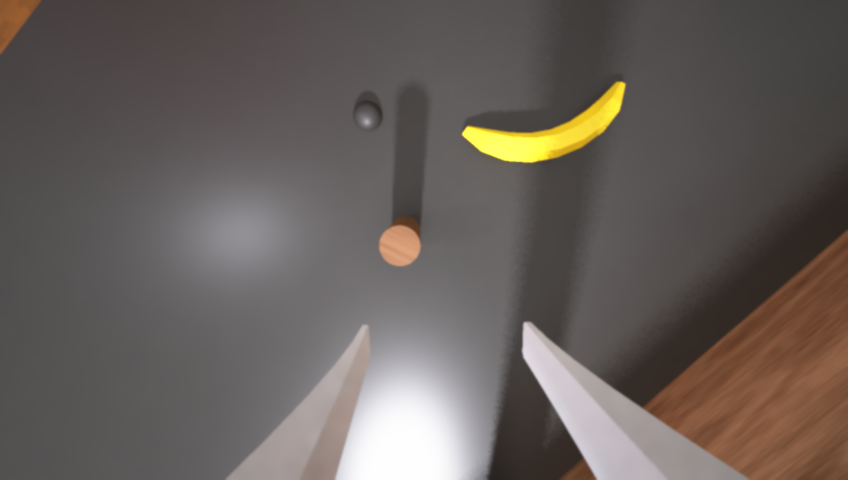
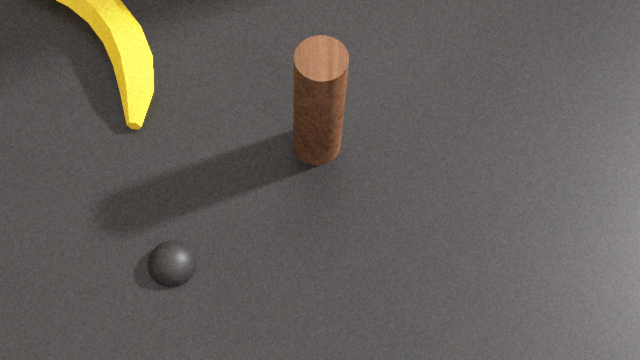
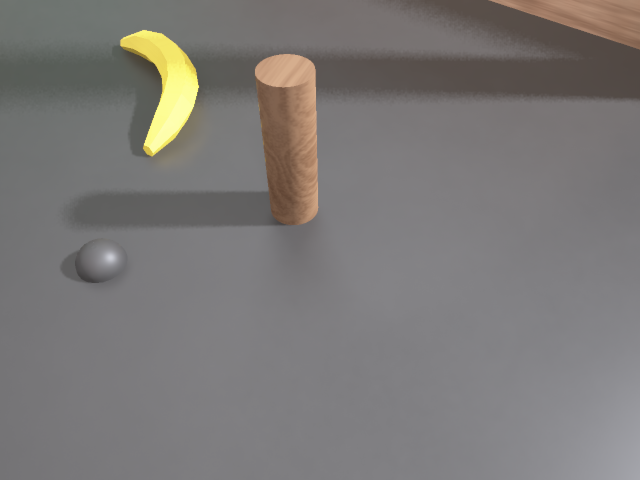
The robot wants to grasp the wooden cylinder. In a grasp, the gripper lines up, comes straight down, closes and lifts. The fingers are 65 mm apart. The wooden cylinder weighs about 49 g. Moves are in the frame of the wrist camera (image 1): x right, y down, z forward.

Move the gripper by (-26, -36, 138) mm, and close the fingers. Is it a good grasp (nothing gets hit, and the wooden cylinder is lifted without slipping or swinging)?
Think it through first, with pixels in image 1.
Open fingertips: (366, 247) and (442, 245)
Their height above the table: 78 mm
Way in: clear.
The fingers overlap it by 26 mm from their tips.
Width at the pads: 31 mm
Once gripped, the pads press on it head-on.
Weight: about 49 g
Center of mass: (403, 237), 5 mm horizontally from the middle of where it's gripped
The pads can hold that.
Answer: Yes

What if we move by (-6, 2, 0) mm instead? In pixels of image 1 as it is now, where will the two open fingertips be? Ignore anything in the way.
(354, 346) and (508, 343)

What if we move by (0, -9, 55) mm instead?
(385, 297) and (494, 295)
